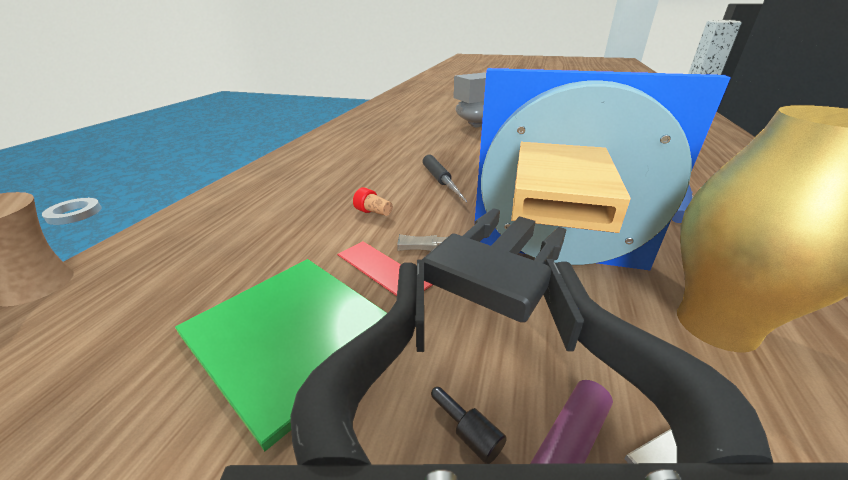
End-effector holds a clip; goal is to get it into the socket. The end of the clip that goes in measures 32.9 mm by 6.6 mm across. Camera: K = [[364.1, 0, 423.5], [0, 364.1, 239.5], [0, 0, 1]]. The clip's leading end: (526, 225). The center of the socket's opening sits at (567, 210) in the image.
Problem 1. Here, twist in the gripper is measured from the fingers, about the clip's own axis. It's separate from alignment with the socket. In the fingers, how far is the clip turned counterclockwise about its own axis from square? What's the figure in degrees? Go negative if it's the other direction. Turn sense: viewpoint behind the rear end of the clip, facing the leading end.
0
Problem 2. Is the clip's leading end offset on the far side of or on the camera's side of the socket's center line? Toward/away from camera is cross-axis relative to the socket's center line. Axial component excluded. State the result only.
far side
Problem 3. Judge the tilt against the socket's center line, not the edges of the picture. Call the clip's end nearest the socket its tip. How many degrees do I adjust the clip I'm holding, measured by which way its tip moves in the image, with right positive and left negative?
-19°
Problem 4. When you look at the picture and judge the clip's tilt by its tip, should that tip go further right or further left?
The tip should go further left.
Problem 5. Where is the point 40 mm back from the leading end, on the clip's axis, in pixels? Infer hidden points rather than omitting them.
(479, 279)
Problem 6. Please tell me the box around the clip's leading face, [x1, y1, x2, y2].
[491, 207, 566, 244]
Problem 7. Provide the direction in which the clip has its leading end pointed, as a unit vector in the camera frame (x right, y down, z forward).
[0.57, -0.45, 0.69]
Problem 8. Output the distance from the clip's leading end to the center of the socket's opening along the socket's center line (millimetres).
7.0 mm
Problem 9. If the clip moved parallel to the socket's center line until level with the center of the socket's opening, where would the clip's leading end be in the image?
(526, 216)
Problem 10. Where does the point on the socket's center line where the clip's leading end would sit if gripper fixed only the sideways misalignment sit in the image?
(568, 219)
